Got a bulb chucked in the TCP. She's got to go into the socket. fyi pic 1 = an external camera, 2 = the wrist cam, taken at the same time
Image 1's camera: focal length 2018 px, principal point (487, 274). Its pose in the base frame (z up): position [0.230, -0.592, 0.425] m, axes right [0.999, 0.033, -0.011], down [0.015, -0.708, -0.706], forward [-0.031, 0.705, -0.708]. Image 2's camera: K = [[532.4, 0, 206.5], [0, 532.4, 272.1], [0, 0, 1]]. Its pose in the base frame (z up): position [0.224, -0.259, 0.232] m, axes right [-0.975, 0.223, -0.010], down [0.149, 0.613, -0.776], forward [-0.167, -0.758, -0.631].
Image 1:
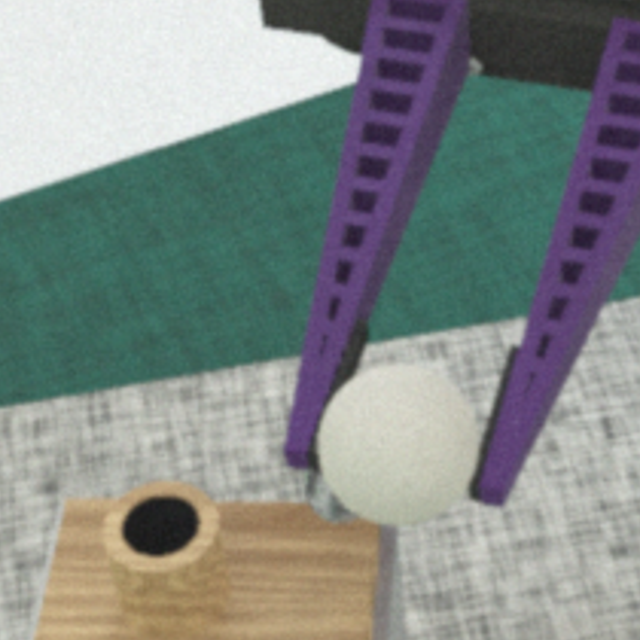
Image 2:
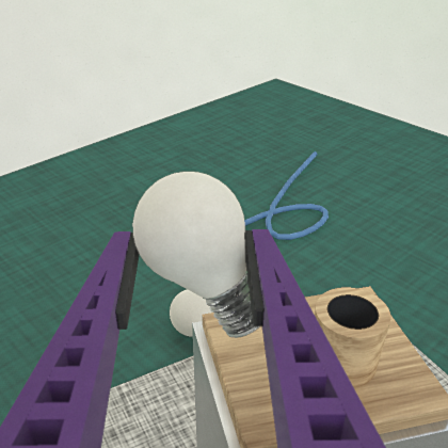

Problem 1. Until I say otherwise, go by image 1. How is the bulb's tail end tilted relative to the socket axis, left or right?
right
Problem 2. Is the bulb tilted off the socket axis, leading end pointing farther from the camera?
yes
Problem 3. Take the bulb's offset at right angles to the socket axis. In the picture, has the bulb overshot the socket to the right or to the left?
It has overshot to the right.
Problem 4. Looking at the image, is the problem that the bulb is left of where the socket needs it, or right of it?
It's right of it.
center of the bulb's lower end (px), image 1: (336, 488)
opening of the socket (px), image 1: (160, 525)
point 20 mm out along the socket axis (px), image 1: (146, 457)
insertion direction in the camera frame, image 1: [0.01, 0.71, 0.71]
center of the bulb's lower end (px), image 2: (248, 322)
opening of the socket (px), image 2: (352, 311)
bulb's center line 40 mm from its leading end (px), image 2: (169, 197)
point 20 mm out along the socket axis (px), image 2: (364, 257)
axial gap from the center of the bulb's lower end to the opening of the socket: 7.1 mm
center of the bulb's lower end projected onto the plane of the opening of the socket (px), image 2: (247, 340)
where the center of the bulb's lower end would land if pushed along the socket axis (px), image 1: (338, 511)
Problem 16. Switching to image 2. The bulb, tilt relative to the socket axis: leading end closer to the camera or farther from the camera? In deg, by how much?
closer, 8.0°
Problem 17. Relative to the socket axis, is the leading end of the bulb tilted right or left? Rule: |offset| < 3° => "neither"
right
